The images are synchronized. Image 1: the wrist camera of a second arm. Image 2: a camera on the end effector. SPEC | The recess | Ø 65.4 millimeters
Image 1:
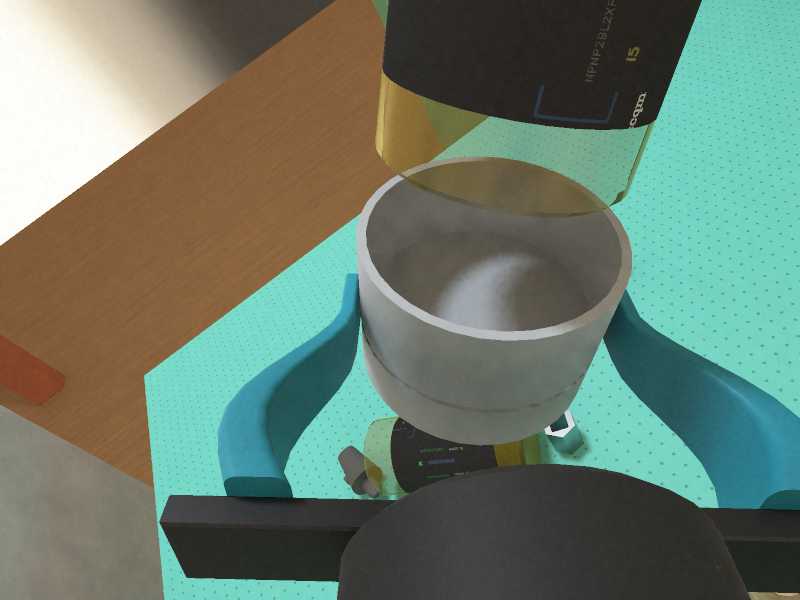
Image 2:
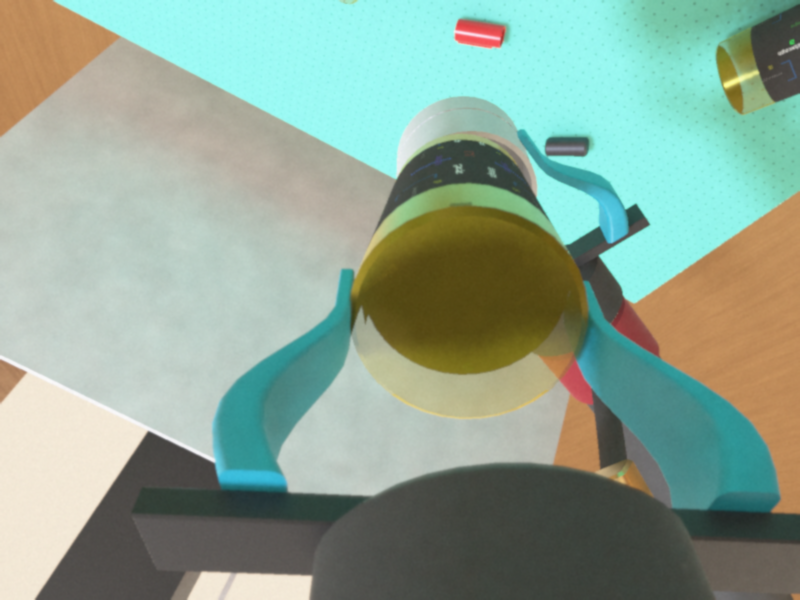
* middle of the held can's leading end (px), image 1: (498, 164)
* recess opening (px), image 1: (491, 233)
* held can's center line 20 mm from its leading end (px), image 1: (518, 81)
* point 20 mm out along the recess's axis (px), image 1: (503, 167)
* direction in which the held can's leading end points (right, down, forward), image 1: [-0.12, 0.82, 0.56]
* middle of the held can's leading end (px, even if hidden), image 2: (458, 201)
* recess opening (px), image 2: (466, 199)
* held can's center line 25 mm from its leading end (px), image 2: (459, 216)
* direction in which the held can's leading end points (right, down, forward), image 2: [0.08, -0.41, 0.91]
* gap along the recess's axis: 15 mm
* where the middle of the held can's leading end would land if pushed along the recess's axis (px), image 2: (456, 186)
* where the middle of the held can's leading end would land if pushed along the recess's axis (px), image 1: (490, 212)
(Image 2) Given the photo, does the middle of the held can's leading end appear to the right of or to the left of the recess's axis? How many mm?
left, 4 mm
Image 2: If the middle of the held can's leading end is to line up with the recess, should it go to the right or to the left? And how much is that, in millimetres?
right, 4 mm
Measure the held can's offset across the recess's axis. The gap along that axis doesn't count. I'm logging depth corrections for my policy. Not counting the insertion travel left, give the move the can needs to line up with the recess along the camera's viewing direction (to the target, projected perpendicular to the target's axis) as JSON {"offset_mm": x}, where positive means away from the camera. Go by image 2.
{"offset_mm": 8}
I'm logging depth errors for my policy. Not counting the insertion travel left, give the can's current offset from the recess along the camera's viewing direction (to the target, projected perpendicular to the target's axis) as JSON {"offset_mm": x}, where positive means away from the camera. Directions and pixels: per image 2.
{"offset_mm": -8}
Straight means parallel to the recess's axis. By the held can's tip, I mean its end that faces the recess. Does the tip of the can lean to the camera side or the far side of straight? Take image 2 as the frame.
It leans to the far side, by 15°.
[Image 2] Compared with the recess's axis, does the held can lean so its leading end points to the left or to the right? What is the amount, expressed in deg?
right, 1°
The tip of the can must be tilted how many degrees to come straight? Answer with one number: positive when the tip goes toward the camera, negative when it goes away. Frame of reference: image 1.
-15°
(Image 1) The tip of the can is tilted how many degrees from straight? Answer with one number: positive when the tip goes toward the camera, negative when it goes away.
+15°
